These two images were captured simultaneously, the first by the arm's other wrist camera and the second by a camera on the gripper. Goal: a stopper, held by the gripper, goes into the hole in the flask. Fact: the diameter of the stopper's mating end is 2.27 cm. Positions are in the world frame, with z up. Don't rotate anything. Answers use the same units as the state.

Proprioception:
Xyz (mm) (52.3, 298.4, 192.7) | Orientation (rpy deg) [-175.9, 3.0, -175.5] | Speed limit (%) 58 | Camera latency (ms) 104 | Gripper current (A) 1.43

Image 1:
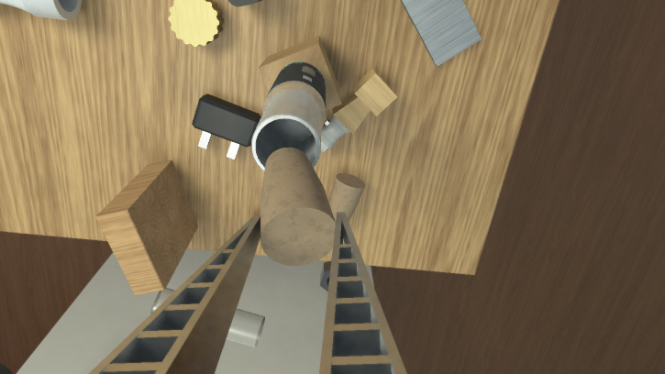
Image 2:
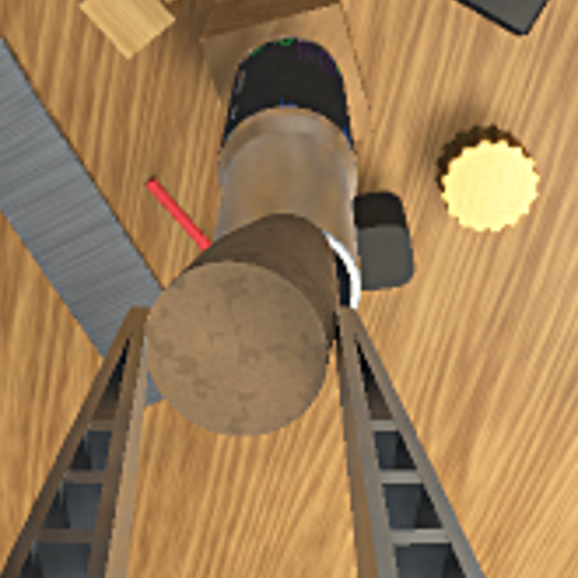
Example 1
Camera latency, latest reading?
104 ms
